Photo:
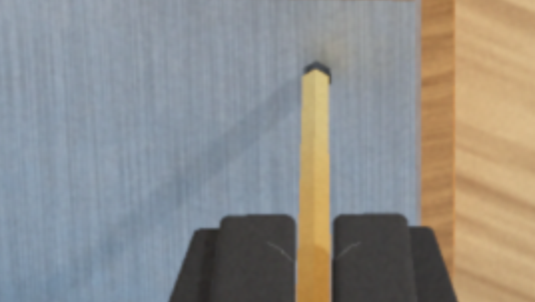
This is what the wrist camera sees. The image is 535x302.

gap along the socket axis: 1.8 mm
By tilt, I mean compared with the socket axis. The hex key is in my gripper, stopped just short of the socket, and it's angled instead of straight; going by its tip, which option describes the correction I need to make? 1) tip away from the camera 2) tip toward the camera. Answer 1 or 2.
1
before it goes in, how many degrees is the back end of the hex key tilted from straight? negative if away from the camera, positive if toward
-2°
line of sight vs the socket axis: 24 degrees
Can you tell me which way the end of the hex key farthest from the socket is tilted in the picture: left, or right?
Right
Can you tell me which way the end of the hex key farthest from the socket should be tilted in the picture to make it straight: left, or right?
Left
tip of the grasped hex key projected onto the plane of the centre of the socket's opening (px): [317, 75]
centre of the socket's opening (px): [316, 76]
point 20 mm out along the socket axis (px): [291, 154]
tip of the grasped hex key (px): [315, 81]
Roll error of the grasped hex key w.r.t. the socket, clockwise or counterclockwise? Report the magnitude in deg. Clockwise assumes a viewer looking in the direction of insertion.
2 degrees clockwise
